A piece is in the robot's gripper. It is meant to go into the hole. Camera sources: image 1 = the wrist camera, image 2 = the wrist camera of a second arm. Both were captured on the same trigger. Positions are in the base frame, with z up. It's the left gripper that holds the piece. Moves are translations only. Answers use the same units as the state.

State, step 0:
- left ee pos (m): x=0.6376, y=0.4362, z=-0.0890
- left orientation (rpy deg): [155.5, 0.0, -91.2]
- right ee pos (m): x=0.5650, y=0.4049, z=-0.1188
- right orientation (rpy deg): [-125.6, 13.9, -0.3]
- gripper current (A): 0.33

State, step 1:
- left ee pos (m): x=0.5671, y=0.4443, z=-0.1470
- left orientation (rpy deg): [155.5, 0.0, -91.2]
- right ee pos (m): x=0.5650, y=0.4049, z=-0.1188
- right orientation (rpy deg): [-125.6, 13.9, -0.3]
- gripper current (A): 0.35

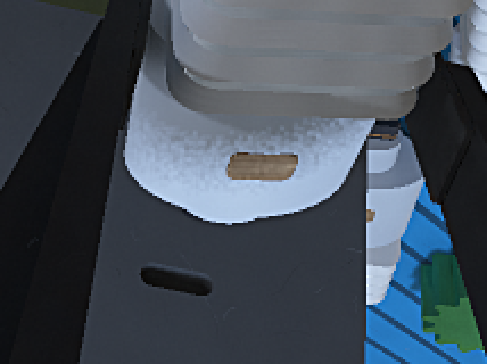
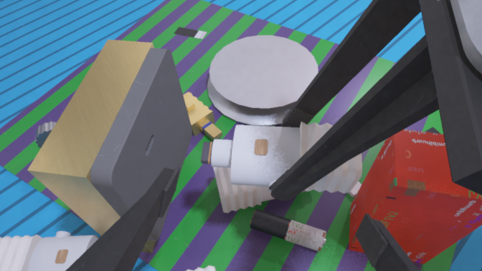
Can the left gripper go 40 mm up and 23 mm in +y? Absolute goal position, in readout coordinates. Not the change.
x=0.5671, y=0.4673, z=-0.1070

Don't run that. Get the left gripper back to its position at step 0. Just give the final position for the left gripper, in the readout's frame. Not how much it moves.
x=0.6376, y=0.4362, z=-0.0890
